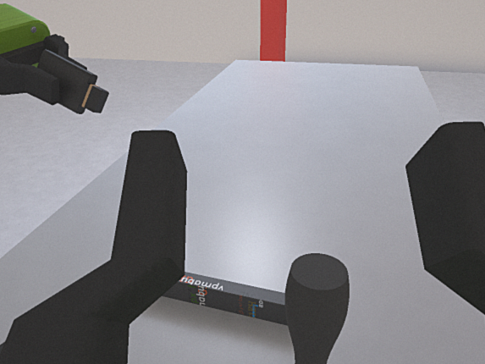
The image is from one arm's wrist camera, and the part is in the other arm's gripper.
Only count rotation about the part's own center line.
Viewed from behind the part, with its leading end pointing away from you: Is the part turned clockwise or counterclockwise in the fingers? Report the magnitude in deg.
28 degrees counterclockwise
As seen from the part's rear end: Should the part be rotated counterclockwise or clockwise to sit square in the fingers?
clockwise
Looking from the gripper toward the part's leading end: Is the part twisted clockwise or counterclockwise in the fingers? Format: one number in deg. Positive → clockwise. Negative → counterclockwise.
-28
